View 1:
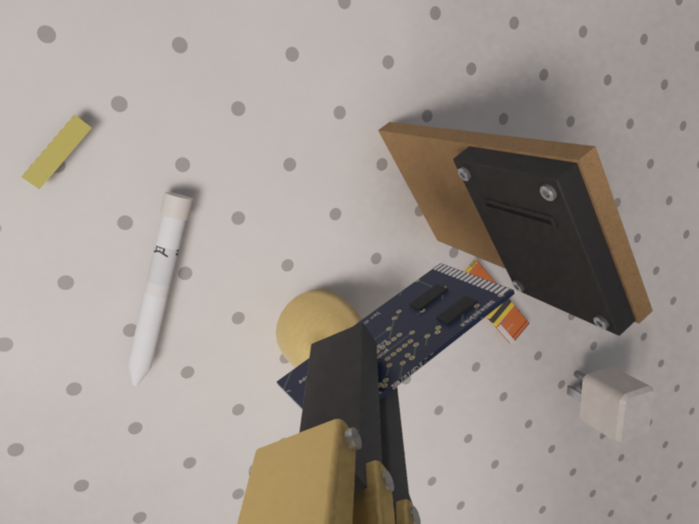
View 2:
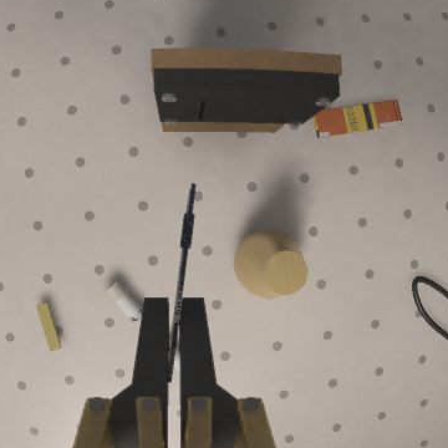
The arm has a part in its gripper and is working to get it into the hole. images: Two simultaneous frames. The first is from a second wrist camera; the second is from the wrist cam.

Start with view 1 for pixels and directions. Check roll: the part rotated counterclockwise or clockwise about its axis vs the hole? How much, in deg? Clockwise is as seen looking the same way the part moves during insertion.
1° clockwise

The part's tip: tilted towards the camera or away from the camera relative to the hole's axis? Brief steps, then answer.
If it were straight, the part would be seen about 70° from end-on
It's seen about 63° from end-on
Its rear end leans 70 - 63 = 7° towards the camera, so its tip points away from the camera
Final answer: Away

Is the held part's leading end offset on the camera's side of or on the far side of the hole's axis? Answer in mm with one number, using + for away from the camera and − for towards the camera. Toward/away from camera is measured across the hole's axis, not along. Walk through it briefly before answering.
View 1: tip at [475, 276], hole at [515, 212]
View 2: tip at [191, 189], hole at [201, 111]
Let g be the gap along the axis, d the offset away from view 1's camera, and s the offset downward in view 1
s ≈ 7.8 mm
In view 1 it looks 22.7 mm out along the axis: 0.9 g + 0.44 d - 0.01 s = 22.7
In view 2 it looks -3.9 mm across the axis (right is positive): 0.54 d + 0.84 s = -3.9
Solving: g = 34.8 mm, d = -19.4 mm
Final answer: -19.4

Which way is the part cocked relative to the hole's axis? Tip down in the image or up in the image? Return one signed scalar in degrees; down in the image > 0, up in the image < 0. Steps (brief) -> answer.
Tip at [475, 276]
50 mm back along its center line: [353, 368]
If it were straight, that would be at [356, 378]
The difference has a component of 9.4 px up in the image
At about 3.37 px/mm, that's 9.4 / 3.37 = 2.8 mm
Its rear end leans asin(2.8 / 50) = 3° that way, so its tip points down in the image
Final answer: 3
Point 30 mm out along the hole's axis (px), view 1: [455, 262]
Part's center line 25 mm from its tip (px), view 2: [183, 256]
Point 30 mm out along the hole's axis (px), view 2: [202, 181]
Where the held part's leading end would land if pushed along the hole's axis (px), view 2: [191, 99]
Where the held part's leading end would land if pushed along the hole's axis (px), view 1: [551, 212]

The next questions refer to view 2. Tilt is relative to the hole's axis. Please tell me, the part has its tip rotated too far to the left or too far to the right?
Too far to the right.

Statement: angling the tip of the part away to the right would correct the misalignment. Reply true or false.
false
